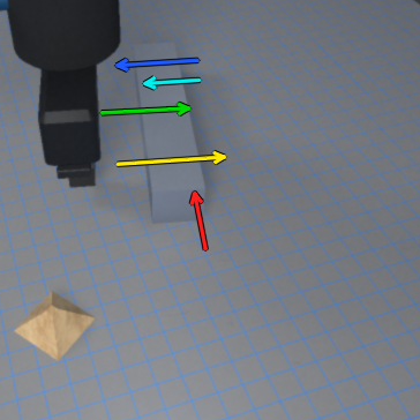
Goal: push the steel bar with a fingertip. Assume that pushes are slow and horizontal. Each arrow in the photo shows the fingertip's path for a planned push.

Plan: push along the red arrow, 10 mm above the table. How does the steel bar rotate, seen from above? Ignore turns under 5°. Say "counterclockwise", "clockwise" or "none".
none
